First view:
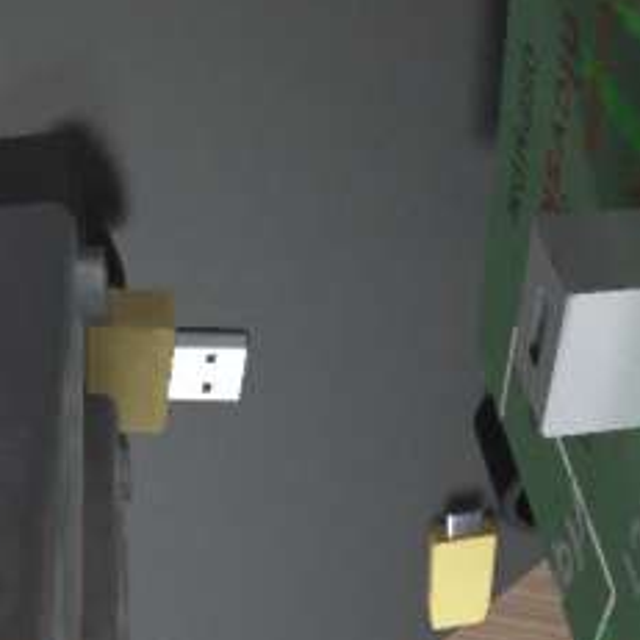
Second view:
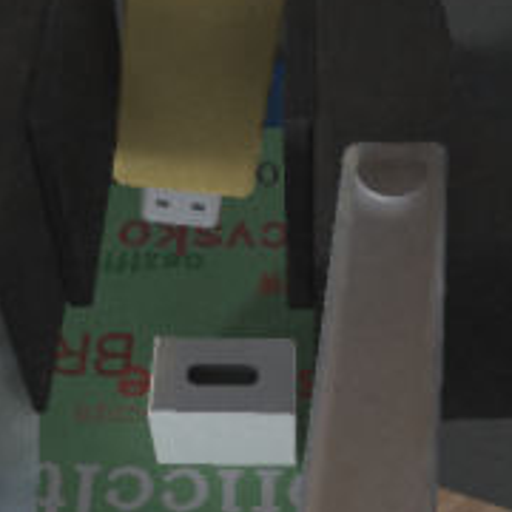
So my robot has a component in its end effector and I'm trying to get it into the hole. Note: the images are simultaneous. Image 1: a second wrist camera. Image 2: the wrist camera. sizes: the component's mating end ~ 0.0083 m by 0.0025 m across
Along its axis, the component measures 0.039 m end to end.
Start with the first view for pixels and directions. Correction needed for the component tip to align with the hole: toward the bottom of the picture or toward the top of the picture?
up

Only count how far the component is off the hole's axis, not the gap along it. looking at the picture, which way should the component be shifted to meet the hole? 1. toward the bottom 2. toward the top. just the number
2

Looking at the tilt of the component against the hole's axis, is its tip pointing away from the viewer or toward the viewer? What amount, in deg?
away, 6°

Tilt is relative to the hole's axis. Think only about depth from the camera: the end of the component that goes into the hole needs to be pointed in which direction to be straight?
Toward the camera

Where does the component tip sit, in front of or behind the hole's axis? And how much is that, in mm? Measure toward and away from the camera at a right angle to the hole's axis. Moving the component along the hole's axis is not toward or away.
behind, 4 mm

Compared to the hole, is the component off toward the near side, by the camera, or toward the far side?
Toward the far side, 4 mm.

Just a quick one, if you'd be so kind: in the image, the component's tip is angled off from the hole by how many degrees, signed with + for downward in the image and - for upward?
+6°

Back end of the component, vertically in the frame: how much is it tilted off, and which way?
6°, up

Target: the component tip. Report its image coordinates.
(243, 365)

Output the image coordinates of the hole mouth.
(538, 328)

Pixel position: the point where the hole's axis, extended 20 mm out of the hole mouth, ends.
(328, 347)

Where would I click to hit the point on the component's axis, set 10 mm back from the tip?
(136, 362)

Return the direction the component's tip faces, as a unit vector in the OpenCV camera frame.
[1.00, 0.03, 0.02]

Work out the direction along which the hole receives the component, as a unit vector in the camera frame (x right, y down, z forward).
[0.99, -0.09, -0.07]

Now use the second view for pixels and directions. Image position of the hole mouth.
(222, 374)

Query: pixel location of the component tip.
(179, 216)

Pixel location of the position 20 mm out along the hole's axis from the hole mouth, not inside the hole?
(212, 276)

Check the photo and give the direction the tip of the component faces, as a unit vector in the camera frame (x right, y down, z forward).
[-0.15, 0.76, 0.64]

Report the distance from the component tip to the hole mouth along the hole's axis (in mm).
28 mm

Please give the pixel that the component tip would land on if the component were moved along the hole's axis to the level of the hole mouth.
(198, 361)

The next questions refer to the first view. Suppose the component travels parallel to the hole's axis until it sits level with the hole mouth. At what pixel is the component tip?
(528, 339)
